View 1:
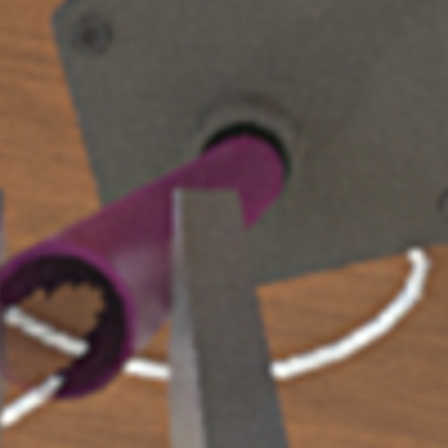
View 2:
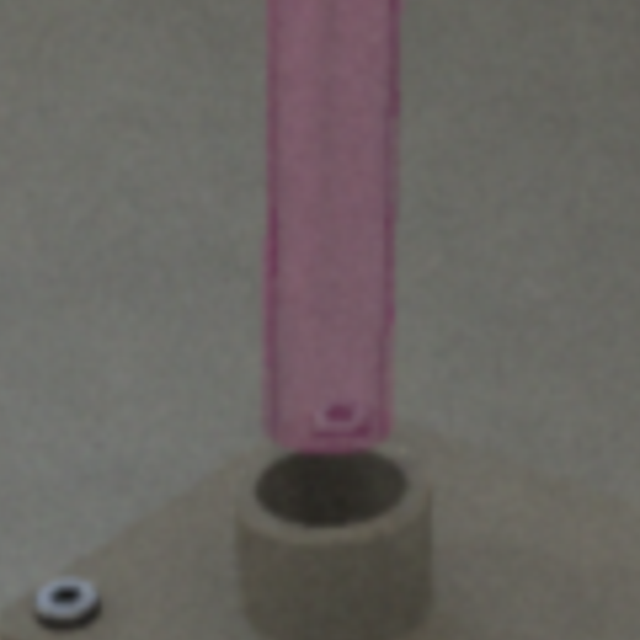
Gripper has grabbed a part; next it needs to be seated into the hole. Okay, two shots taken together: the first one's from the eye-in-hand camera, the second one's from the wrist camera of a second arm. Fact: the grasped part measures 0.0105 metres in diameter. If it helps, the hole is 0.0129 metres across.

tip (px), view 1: (244, 176)
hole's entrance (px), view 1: (244, 166)
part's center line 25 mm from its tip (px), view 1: (222, 193)
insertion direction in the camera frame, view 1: [0.12, -0.32, 0.94]
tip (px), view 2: (327, 429)
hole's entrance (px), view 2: (330, 486)
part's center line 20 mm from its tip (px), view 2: (331, 197)
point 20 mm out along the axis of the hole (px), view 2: (318, 275)
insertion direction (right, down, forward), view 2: [0.07, 0.86, 0.51]
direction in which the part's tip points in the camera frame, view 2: [0.00, 0.93, 0.36]
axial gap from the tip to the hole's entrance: 5.6 mm
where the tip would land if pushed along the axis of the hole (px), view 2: (330, 486)
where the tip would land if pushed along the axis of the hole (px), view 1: (244, 167)

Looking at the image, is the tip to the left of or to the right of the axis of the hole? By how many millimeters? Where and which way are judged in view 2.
0.0 mm

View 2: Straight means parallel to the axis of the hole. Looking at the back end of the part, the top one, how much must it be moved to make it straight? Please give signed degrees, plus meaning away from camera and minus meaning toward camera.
-9°

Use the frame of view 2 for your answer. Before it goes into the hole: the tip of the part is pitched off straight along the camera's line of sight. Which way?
Toward the lens

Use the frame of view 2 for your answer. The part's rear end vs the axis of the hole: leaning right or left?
right

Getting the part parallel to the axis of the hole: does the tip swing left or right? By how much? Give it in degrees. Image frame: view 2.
right, 4°
